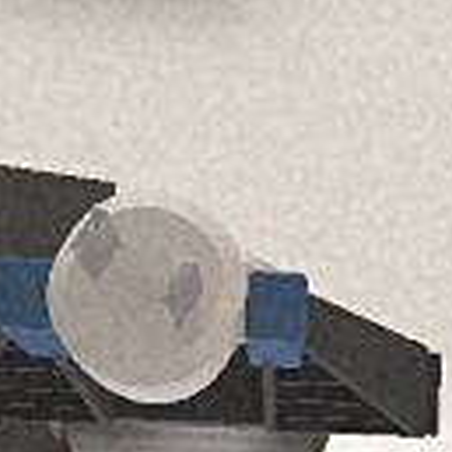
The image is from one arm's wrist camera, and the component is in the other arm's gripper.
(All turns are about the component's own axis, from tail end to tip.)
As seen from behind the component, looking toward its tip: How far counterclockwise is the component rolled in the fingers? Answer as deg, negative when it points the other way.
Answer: 28.4

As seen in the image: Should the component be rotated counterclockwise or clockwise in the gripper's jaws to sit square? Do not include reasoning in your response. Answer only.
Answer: counterclockwise

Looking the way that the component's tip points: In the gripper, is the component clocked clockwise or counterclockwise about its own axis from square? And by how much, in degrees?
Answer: counterclockwise, 28.4°
